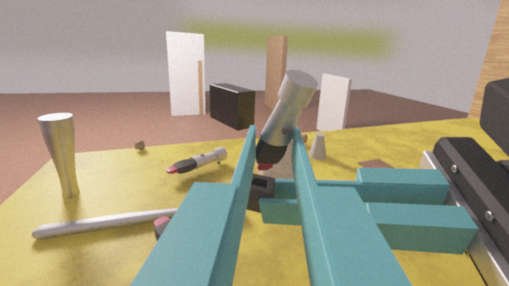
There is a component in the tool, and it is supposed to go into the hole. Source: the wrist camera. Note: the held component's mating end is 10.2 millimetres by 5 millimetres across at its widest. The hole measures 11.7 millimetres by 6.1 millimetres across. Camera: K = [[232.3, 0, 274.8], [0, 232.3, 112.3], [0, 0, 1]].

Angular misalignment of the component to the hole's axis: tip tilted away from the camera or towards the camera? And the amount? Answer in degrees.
Away, 4 deg

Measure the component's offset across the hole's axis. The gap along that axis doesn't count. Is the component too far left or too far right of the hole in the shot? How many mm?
Right, 1.5 mm

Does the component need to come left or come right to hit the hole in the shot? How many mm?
Left, 1.5 mm

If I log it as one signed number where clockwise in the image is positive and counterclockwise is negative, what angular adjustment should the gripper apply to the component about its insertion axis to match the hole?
29°

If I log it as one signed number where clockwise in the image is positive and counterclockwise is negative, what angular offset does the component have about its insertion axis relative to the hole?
-29°

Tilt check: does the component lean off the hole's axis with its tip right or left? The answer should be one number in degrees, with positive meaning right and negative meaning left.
-16

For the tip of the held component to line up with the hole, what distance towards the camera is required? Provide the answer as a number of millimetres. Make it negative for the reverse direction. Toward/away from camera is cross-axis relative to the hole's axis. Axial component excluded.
4.2

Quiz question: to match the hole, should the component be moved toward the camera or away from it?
Toward it

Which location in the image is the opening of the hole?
(259, 182)

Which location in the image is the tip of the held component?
(262, 168)

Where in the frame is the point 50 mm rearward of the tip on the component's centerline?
(288, 110)

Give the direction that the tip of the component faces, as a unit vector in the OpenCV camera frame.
[-0.31, 0.77, 0.56]

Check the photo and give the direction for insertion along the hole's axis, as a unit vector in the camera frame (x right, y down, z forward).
[-0.04, 0.84, 0.54]

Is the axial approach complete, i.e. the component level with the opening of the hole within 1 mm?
No

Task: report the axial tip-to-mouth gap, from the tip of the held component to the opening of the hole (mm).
8.3 mm

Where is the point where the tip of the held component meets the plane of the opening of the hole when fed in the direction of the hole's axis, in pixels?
(262, 177)

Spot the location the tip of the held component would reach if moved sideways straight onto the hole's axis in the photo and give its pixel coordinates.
(259, 173)
